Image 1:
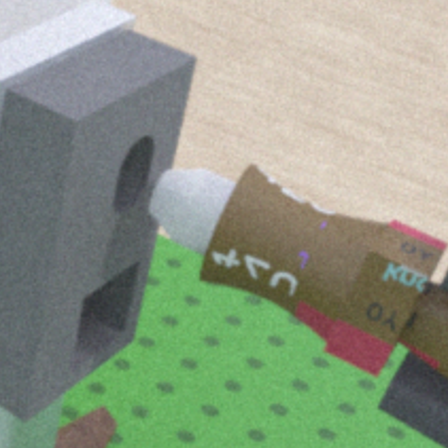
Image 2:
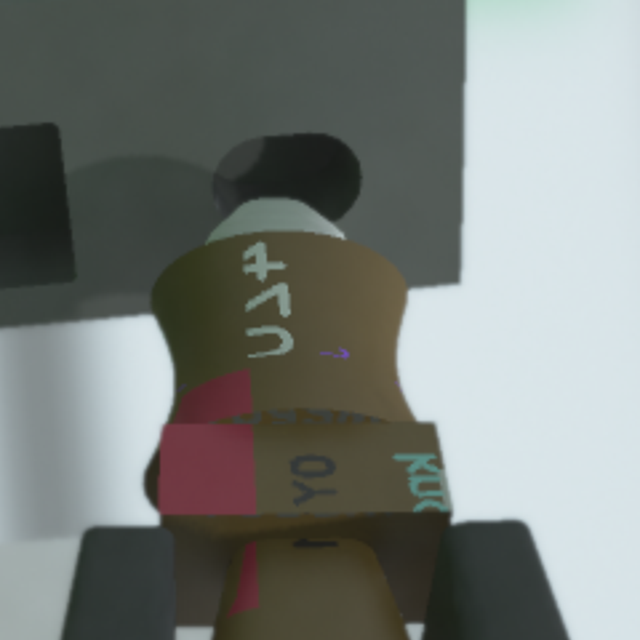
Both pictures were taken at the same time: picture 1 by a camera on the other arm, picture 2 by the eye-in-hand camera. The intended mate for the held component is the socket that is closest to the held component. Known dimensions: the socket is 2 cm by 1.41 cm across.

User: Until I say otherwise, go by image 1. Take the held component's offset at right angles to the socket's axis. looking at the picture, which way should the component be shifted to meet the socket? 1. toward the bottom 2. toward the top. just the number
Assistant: 2

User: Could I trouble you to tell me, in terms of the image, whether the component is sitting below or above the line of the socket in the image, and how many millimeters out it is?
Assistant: Below, 0.7 mm

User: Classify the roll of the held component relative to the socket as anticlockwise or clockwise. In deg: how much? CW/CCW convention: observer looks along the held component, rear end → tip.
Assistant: clockwise, 4°

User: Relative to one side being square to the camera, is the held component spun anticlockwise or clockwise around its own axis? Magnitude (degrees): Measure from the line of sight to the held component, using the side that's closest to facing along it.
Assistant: anticlockwise, 30°

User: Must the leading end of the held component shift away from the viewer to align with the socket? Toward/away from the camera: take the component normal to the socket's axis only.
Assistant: no

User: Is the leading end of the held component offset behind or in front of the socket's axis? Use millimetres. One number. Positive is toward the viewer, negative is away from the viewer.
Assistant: -3.8

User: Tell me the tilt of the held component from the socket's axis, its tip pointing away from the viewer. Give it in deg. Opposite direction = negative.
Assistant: -10
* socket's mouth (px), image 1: (133, 175)
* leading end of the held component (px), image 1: (158, 191)
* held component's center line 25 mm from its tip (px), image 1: (262, 239)
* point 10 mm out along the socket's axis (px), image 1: (171, 193)
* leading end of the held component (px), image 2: (273, 222)
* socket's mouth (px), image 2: (287, 184)
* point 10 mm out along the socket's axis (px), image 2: (298, 216)
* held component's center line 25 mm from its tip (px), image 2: (283, 346)
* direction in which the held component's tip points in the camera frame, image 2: [0.00, -0.55, 0.83]
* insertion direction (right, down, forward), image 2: [-0.07, -0.42, 0.90]
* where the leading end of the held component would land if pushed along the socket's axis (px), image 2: (267, 204)
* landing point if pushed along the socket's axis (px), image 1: (138, 181)
